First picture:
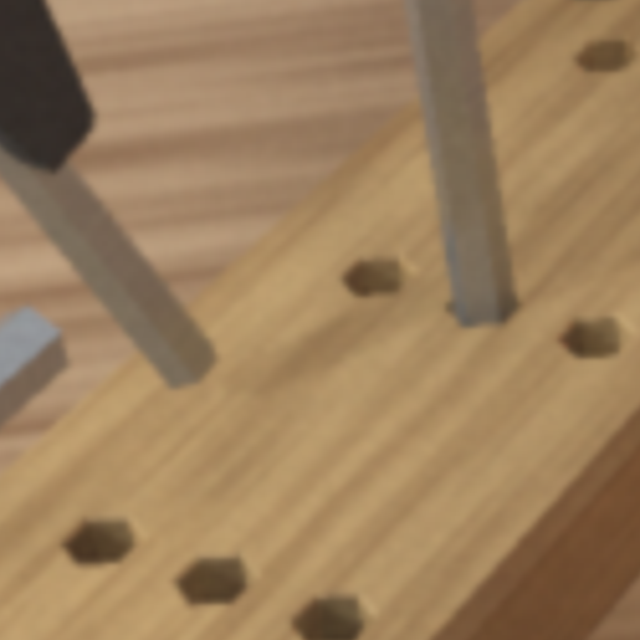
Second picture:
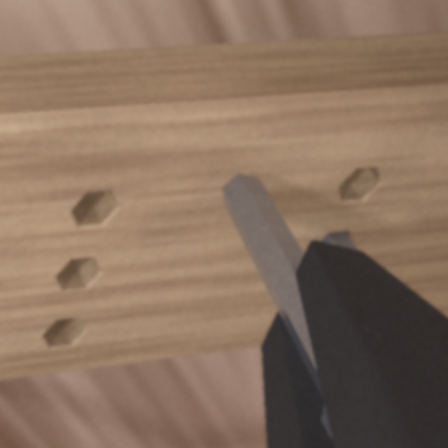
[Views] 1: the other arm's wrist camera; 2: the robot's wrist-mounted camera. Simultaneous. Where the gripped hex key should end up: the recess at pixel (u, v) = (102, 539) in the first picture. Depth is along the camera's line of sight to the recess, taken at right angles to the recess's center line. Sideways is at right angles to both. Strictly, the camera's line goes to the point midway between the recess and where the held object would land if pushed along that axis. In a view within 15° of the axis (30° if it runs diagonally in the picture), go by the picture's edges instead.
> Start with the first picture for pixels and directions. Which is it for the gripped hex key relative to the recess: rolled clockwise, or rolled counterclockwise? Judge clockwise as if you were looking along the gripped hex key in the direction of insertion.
clockwise
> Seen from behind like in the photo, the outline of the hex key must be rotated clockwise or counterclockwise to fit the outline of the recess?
counterclockwise
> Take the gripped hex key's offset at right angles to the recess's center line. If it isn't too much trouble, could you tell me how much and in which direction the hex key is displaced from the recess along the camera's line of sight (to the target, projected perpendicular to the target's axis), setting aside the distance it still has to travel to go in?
12 mm away from the camera
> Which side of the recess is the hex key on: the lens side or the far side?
the far side
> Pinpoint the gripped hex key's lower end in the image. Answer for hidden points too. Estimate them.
(193, 368)
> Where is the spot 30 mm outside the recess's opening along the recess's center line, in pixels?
(4, 154)
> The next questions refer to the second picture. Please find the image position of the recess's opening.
(95, 209)
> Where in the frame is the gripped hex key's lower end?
(241, 191)
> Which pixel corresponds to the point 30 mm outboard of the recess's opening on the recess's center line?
(215, 429)
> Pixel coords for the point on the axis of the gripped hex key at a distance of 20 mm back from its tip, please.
(293, 285)
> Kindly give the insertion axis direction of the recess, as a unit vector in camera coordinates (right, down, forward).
[-0.25, -0.68, 0.68]
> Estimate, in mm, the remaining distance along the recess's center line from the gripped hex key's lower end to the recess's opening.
3 mm
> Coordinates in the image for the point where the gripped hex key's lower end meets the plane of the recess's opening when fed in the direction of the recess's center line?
(230, 175)
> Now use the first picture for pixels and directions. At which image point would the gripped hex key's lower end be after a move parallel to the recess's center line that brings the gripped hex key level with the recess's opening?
(200, 399)
